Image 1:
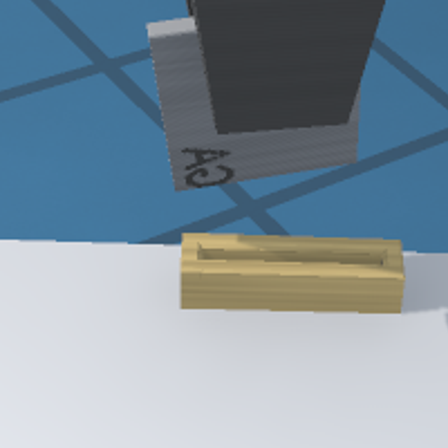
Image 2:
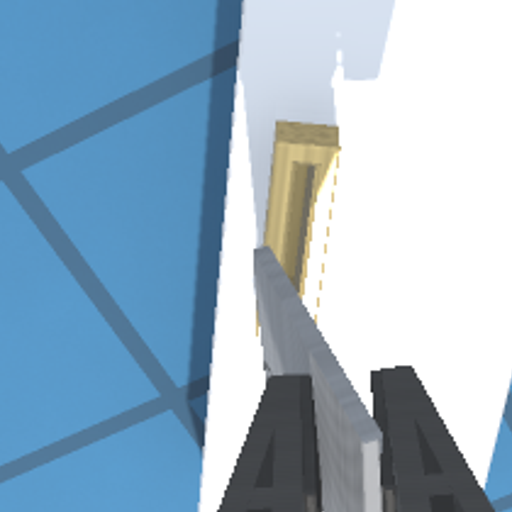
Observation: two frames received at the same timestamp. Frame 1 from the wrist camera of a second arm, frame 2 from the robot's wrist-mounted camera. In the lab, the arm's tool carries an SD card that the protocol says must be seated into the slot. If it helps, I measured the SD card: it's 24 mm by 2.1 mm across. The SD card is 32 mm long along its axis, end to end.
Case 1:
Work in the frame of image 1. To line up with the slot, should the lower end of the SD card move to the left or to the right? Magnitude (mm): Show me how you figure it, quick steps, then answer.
Leading end at (265, 171), slot at (293, 253)
Gap along the axis ≈ 11.2 mm
Pushed straight in, it lands at (263, 237)
Its miss has a component of 30.8 px to the left
Scale that way ≈ 7.39 px/mm
Offset = 30.8 / 7.39 = 4.2 mm
Answer: 4.2 mm right
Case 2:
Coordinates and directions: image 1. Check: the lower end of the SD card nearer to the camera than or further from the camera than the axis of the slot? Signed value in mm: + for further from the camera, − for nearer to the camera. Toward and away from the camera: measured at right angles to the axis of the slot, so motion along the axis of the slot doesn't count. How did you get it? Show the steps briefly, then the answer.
Image 1: leading end at (265, 171), slot at (293, 253)
Image 2: leading end at (267, 324), slot at (295, 250)
Let g be the gap along the axis, d the offset away from image 1's camera, and s the offset to the right in image 1
s ≈ -4.2 mm
In image 1 it looks 10.5 mm out along the axis: 0.76 g + 0.65 d + 0.01 s = 10.5
In image 2 it looks -3.7 mm across the axis (right is positive): -0.99 d + 0.16 s = -3.7
Solving: g = 11.3 mm, d = 3.1 mm
Answer: 3.1
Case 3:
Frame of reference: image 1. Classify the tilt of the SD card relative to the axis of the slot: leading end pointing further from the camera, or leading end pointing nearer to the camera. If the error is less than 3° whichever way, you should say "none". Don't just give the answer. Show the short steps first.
If it were straight, the SD card would be seen about 53° from end-on
It's seen about 32° from end-on
Its tail end leans 53 - 32 = 21° nearer to the camera, so its leading end points further from the camera
Answer: further
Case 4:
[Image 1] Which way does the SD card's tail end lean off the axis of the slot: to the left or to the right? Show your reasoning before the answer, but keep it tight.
Leading end at (265, 171)
10 mm back along its center line: (263, 128)
If it were straight, that would be at (267, 107)
The difference has a component of 3.6 px to the left
At about 8.03 px/mm, that's 3.6 / 8.03 = 0.4 mm
Its tail end leans asin(0.4 / 10) = 2° that way, so its leading end points to the right
Answer: left
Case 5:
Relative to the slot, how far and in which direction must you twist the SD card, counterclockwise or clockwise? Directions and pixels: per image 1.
Twist it 11° clockwise.
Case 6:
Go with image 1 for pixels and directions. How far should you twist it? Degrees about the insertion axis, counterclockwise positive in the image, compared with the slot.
-11
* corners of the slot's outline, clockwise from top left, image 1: (202, 244), (382, 250), (383, 261), (202, 256)
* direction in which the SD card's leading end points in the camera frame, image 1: [-0.07, 0.43, 0.90]
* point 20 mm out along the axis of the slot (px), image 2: (297, 341)
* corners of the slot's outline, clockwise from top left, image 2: (296, 166), (315, 167), (295, 328), (277, 326)
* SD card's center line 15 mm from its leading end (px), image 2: (312, 407)
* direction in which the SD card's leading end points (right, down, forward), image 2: [-0.39, -0.51, 0.77]
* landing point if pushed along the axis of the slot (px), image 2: (268, 274)
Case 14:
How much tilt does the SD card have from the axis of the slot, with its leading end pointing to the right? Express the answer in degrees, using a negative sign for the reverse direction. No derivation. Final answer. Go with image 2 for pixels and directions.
-20
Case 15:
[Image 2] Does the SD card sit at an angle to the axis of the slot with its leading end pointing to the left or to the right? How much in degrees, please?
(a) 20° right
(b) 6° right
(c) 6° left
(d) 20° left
d
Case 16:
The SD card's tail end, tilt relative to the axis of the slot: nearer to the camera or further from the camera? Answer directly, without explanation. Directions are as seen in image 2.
further
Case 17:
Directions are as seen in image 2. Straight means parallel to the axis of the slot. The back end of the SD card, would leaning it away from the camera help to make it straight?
No
